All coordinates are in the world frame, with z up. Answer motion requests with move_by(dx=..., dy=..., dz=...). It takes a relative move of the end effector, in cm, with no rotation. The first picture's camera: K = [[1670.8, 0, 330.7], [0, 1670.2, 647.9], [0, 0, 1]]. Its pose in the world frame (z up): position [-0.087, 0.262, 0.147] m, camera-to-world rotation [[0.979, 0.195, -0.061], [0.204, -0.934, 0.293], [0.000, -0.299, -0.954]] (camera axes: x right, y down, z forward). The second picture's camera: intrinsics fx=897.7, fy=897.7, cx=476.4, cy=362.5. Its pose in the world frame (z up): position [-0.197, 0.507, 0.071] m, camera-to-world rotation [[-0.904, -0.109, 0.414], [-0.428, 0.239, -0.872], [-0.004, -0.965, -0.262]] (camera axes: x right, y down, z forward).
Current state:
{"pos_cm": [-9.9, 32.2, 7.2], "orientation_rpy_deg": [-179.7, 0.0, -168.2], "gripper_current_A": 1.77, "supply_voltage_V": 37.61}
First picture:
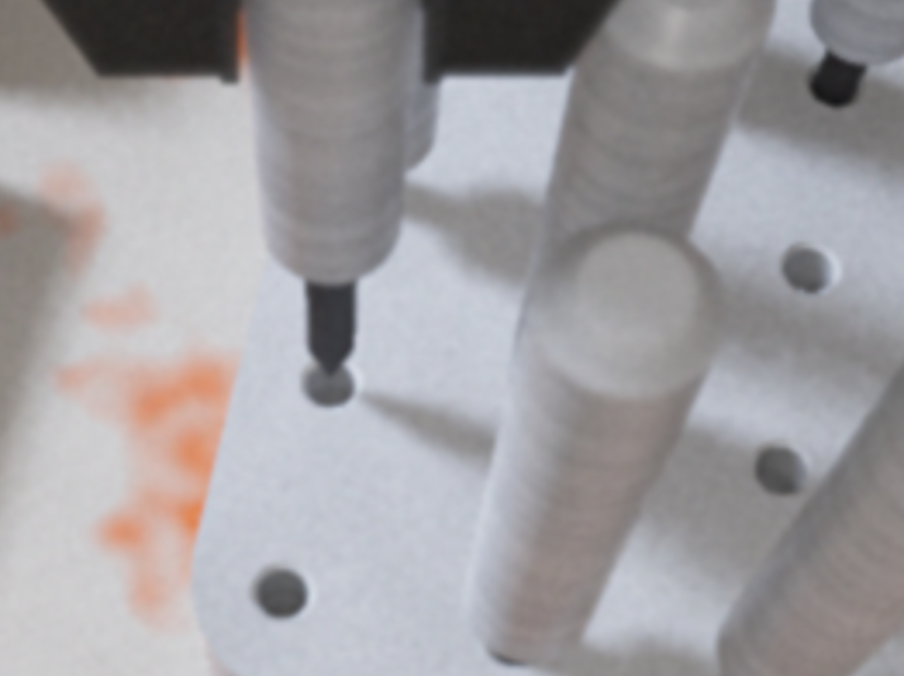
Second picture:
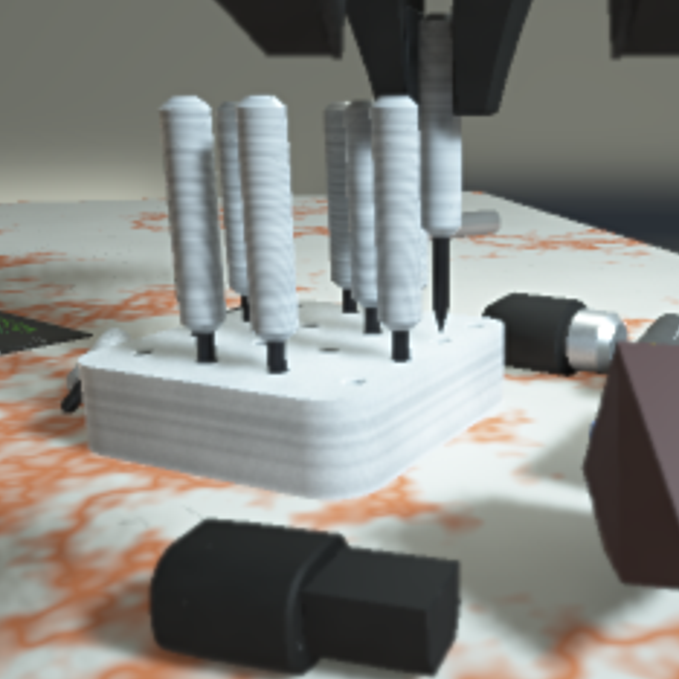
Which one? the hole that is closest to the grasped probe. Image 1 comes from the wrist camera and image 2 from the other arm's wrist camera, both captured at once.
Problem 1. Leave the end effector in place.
move_by(dx=0.0, dy=0.0, dz=0.0)
